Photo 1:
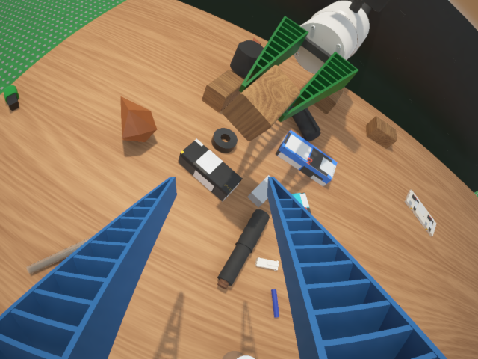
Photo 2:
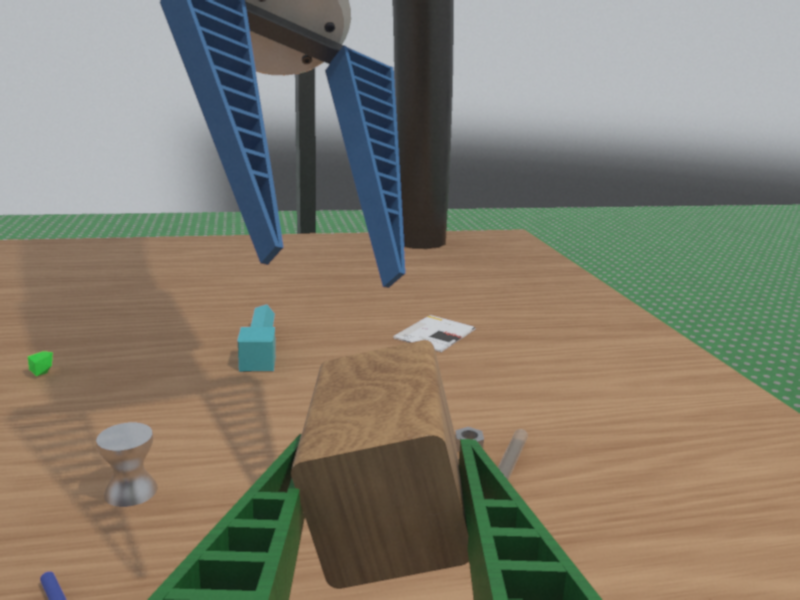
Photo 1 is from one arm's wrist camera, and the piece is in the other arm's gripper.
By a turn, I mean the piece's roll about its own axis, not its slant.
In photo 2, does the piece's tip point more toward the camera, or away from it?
Away
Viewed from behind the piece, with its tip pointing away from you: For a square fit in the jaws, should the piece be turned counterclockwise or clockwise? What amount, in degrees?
15° clockwise
